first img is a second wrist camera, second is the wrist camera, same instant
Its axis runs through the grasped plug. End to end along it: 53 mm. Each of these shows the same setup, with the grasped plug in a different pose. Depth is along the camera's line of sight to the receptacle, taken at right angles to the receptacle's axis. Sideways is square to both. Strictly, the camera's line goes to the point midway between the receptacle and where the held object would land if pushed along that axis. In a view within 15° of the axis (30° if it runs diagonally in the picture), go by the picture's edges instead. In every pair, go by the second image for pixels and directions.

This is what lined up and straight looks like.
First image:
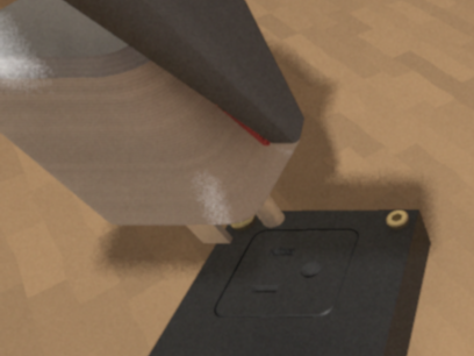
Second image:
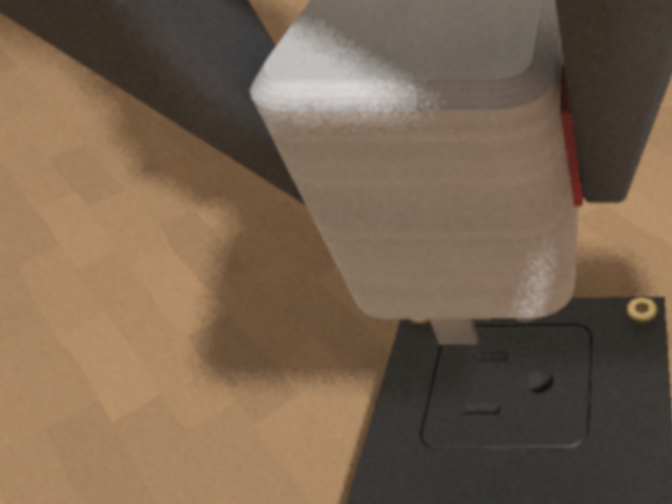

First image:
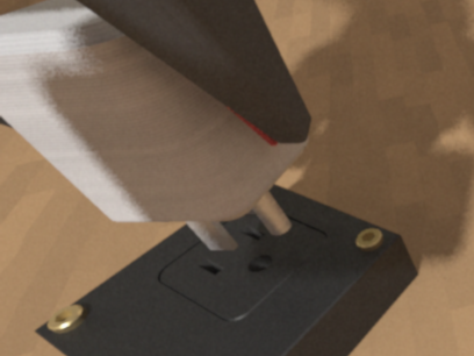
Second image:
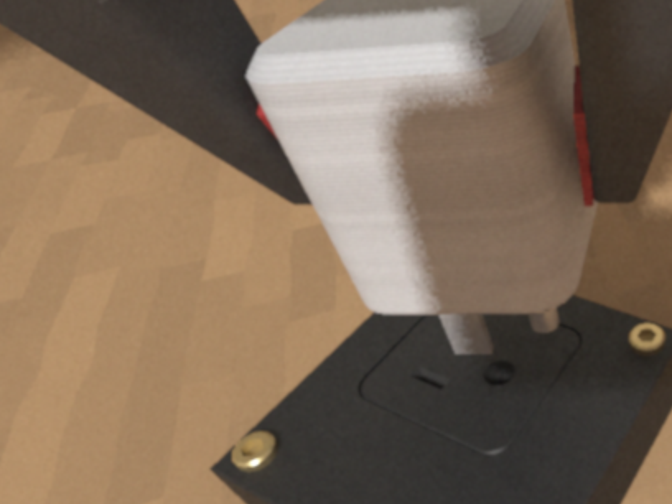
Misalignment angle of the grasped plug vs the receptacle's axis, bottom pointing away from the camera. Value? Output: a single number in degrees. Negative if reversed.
-5

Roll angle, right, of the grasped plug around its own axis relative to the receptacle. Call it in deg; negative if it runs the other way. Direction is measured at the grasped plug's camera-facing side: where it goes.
22

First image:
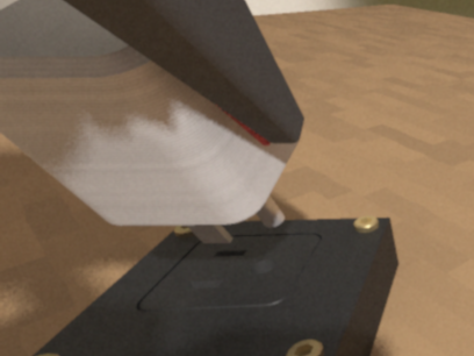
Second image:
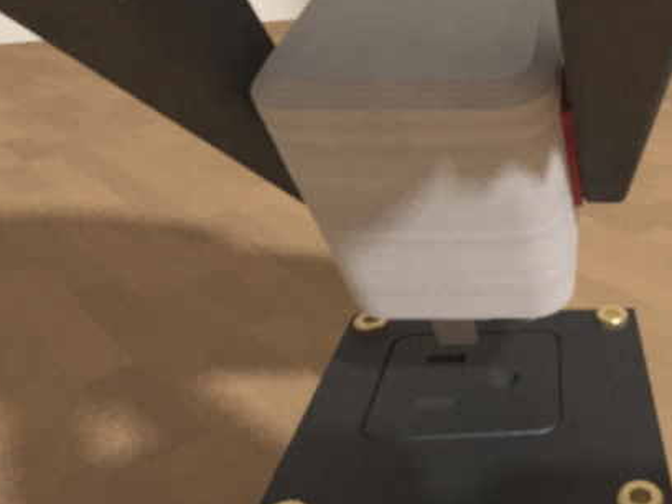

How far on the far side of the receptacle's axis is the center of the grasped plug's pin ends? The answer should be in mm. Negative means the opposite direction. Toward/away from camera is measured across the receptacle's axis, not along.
3.2

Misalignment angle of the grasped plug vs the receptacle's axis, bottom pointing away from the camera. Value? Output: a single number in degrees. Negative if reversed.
17

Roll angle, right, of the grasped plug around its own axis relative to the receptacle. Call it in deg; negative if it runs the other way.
-5

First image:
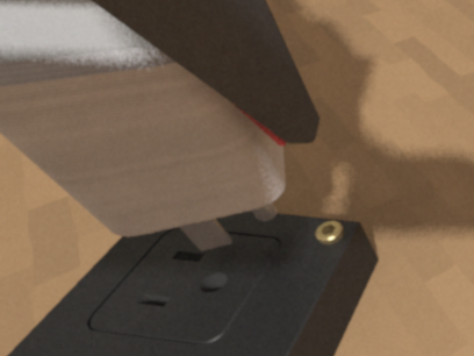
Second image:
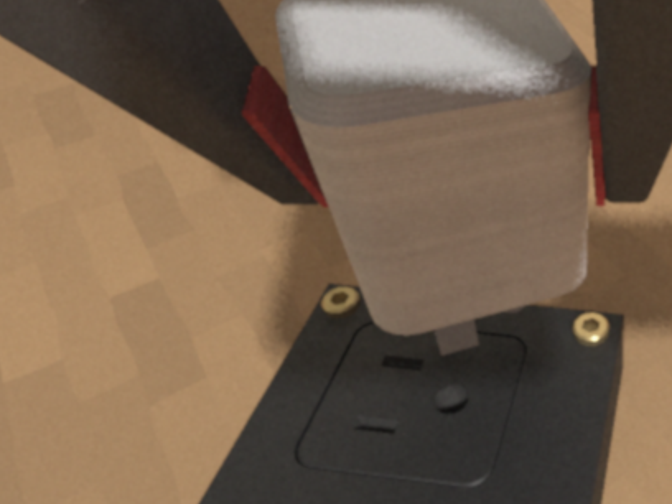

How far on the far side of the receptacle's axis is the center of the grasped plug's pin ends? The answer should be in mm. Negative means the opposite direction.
8.1

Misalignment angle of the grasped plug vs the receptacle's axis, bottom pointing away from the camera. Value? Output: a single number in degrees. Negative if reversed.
1

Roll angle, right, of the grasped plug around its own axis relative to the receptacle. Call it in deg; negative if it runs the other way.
30

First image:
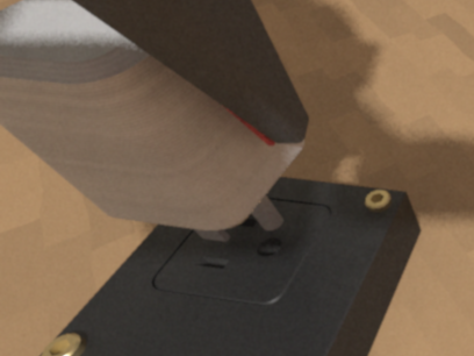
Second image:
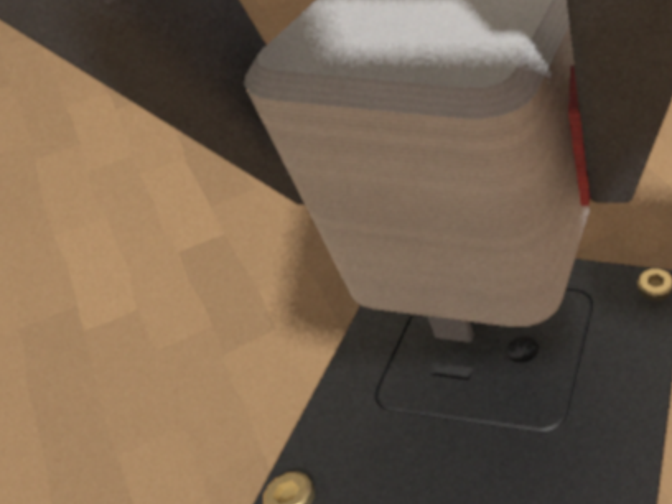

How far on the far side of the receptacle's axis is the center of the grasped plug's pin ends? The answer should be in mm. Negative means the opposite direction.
4.6

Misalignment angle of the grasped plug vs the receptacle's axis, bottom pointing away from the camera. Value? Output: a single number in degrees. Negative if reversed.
-2

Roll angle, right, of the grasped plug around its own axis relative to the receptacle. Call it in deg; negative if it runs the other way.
-1

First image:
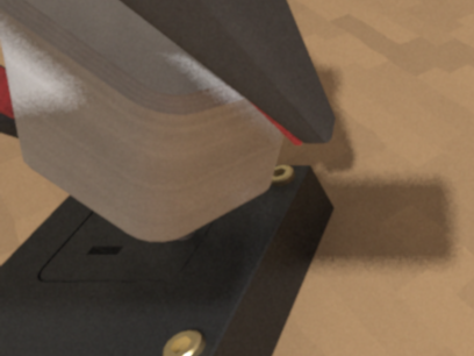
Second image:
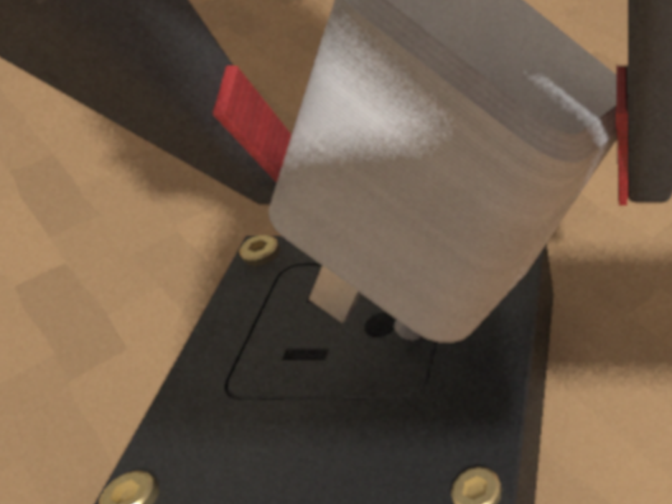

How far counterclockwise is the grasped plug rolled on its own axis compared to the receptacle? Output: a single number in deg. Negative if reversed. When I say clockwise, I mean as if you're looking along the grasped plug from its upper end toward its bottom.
-22
